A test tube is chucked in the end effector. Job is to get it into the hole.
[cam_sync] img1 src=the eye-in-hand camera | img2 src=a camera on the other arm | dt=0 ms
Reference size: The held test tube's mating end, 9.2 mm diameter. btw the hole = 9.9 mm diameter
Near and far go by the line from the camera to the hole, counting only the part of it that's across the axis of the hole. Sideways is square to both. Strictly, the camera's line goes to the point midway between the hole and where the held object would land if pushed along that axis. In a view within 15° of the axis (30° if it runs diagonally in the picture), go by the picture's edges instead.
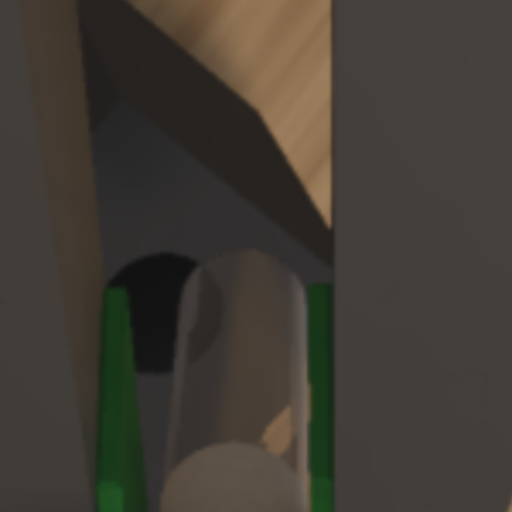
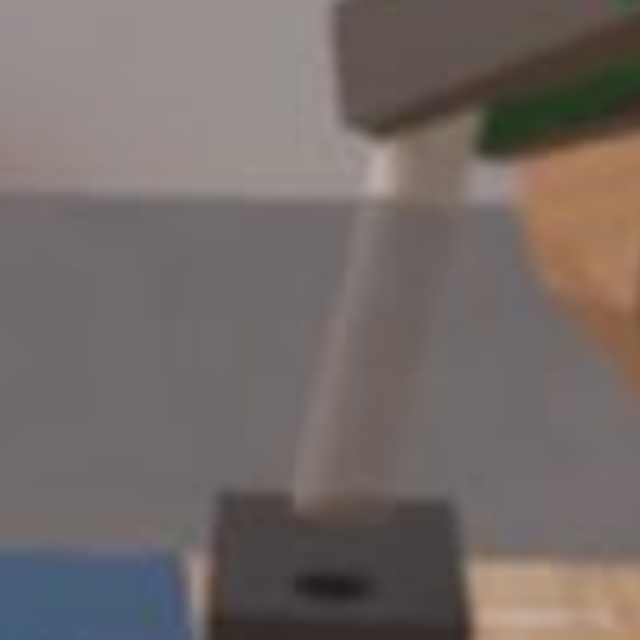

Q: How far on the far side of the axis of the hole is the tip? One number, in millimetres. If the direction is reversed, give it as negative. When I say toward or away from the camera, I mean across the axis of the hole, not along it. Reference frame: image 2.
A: -6
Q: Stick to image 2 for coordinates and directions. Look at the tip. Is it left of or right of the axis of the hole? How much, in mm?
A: 0 mm
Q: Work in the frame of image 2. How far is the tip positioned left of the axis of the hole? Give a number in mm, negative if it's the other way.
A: 0
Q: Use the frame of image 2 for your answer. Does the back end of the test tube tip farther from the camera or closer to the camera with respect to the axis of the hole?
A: Farther
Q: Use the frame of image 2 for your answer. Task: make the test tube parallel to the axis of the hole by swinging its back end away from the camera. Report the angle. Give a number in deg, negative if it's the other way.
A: -8
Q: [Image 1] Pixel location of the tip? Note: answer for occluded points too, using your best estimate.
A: (243, 304)
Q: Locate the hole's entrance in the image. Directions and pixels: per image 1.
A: (160, 314)
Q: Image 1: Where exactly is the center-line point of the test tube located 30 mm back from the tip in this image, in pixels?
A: (234, 492)
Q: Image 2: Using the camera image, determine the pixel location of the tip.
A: (337, 518)
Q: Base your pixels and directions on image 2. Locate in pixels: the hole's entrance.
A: (337, 586)
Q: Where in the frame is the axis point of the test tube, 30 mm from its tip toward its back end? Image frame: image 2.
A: (408, 224)
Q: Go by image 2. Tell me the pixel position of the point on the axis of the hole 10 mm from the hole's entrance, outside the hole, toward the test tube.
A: (340, 491)
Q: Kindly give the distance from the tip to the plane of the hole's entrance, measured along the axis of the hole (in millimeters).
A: 9 mm
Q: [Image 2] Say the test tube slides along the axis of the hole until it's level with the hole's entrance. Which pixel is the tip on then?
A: (334, 604)
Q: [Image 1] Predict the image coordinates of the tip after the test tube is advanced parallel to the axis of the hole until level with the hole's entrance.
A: (217, 254)
